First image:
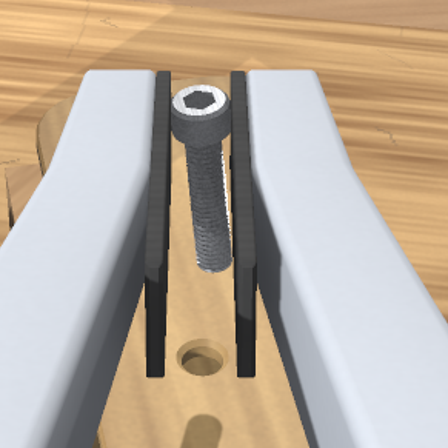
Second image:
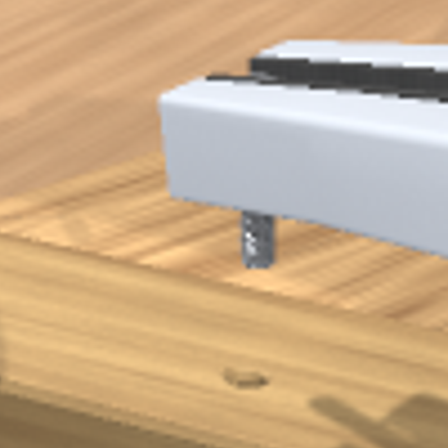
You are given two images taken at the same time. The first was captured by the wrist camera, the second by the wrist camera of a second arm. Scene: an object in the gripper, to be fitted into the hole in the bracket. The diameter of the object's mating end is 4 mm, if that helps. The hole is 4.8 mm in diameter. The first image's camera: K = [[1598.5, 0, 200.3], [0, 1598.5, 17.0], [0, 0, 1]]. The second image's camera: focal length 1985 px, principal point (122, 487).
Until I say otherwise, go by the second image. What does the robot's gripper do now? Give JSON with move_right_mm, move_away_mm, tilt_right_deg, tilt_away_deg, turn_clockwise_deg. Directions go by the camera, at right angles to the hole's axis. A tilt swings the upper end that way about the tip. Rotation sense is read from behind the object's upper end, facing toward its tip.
{"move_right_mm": -0.7, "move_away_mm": -1.1, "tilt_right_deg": 3, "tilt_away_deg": 4, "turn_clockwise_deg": 0}
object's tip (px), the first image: (214, 261)
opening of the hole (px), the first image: (202, 357)
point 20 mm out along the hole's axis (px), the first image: (202, 218)
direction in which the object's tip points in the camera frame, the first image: [0.08, 0.85, 0.52]
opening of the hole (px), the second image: (247, 376)
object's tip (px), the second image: (258, 262)
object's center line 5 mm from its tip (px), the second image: (257, 222)
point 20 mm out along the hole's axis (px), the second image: (253, 216)
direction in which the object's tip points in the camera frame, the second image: [0.05, 0.82, 0.57]
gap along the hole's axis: 14.0 mm
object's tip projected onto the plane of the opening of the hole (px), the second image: (253, 371)
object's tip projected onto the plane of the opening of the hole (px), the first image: (214, 356)
